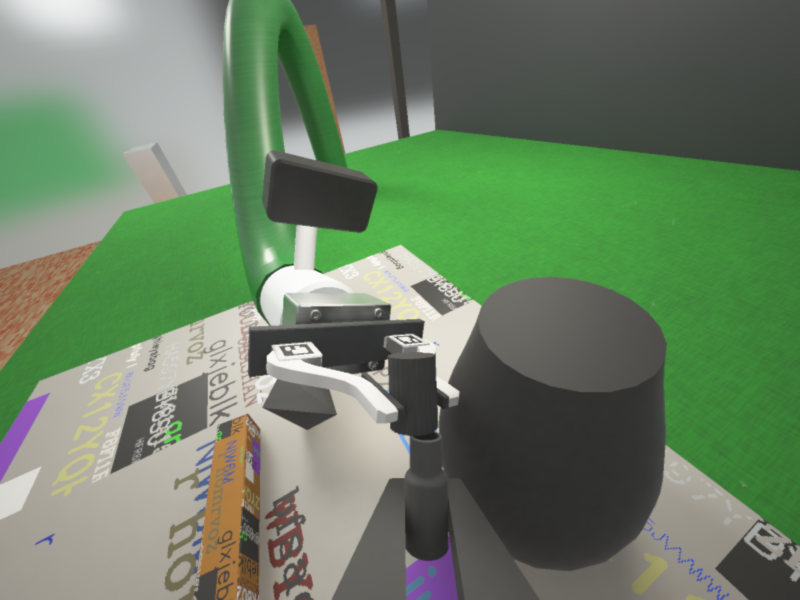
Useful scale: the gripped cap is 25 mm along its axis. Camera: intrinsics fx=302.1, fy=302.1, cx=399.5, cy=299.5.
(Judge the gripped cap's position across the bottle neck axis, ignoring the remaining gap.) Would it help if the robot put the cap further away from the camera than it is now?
No
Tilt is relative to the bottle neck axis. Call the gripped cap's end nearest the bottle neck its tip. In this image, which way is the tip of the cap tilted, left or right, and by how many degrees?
Right, 2 degrees
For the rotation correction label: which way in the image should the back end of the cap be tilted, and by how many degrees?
Right, 2°
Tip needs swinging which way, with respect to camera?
Toward the camera.
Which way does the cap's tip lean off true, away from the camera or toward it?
Away
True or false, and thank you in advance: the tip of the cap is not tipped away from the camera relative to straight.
False
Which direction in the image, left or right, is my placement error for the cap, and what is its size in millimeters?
Left, 3.9 mm
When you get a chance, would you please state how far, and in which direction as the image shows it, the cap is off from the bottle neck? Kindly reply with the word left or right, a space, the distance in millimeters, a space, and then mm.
left 3.9 mm
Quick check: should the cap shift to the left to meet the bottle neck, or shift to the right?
It should shift to the right.
